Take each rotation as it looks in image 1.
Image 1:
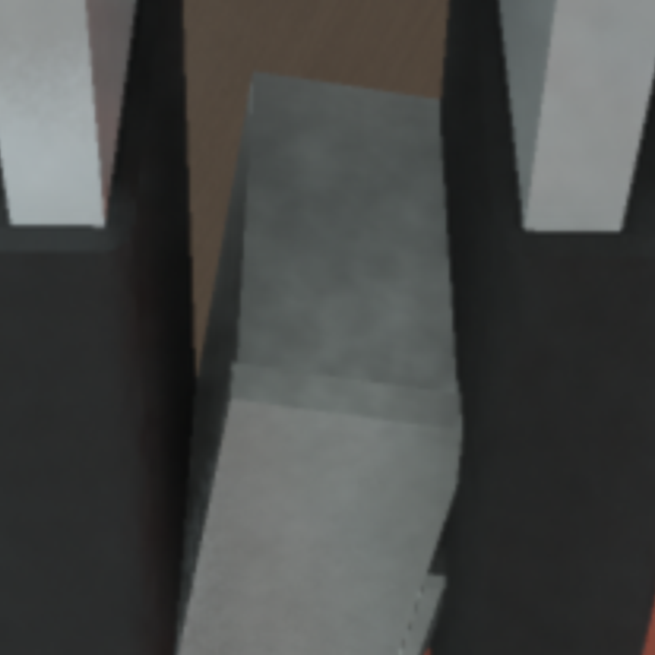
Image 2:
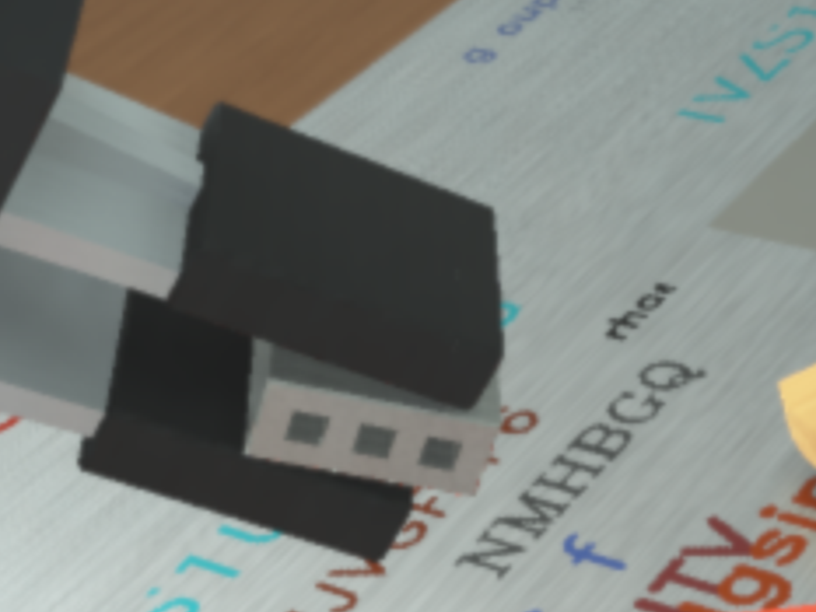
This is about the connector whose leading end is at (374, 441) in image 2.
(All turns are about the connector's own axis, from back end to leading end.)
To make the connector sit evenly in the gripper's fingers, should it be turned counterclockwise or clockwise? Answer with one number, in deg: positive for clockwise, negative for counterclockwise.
-9

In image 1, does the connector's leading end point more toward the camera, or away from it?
Away
